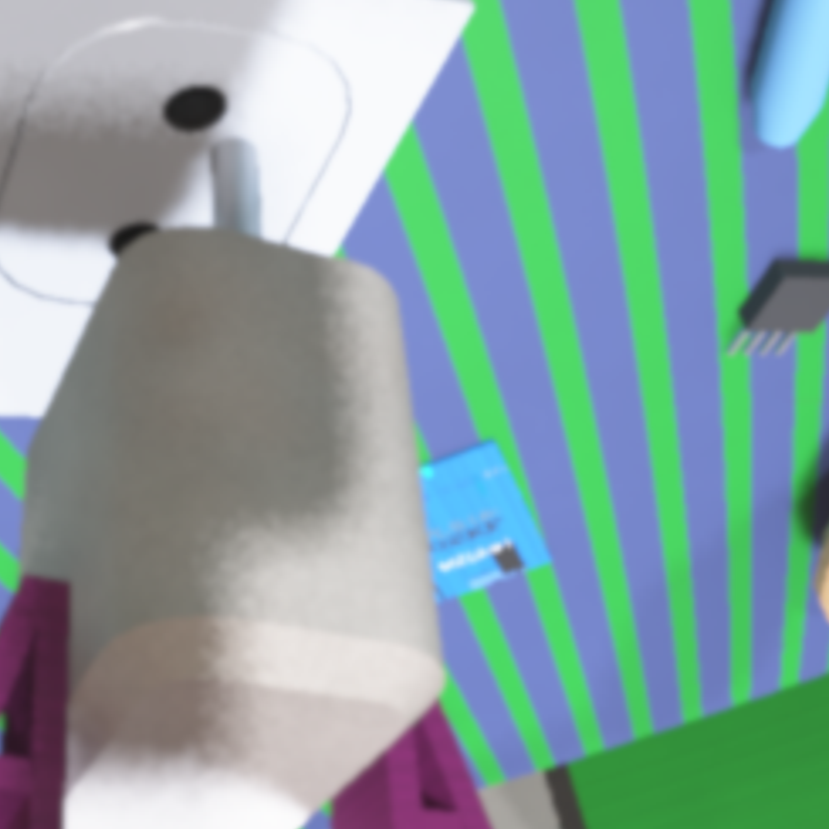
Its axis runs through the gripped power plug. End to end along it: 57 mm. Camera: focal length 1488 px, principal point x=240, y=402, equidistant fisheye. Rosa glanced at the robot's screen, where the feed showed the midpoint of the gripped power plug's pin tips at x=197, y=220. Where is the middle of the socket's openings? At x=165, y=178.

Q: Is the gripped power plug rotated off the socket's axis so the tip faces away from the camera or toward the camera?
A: Away
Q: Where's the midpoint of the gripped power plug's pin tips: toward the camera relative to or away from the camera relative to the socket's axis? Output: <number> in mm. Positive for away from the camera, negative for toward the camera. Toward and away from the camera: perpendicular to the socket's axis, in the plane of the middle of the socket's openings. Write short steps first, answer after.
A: Tip at x=197, y=220, socket at x=165, y=178
Gap along the axis ≈ 7.0 mm
Pushed straight in, it lands at x=185, y=167
Its miss has a component of 6.0 px toward the camera
Scale that way ≈ 6.99 px/mm
Offset = 6.0 / 6.99 = 0.9 mm
Answer: -0.9
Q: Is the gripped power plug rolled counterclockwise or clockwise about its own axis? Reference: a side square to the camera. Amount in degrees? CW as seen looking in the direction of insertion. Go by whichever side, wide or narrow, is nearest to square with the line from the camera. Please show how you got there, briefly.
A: Across its tip, its midline runs from x=177, y=215 to x=218, y=225
Square to the camera, that would run from x=175, y=220 to x=220, y=220
So it's rolled about 21° clockwise
Answer: 21 degrees clockwise
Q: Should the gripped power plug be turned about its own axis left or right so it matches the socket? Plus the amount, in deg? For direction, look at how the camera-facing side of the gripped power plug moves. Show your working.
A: Across its tip, its midline runs from x=177, y=215 to x=218, y=225
Matched to the socket, that would run from x=176, y=215 to x=218, y=225
So it's rolled about 2° right
Answer: 2 degrees left
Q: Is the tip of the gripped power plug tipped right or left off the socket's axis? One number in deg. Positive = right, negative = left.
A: 9
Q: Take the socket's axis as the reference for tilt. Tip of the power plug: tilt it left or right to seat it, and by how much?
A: Left by 9°
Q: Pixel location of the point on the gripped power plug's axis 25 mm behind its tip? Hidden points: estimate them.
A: x=201, y=431
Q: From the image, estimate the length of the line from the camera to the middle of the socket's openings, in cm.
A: 14.6 cm
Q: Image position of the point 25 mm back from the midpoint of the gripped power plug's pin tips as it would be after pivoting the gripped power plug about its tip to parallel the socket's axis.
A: x=248, y=437
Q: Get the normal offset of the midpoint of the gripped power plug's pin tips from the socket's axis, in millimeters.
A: 2.4
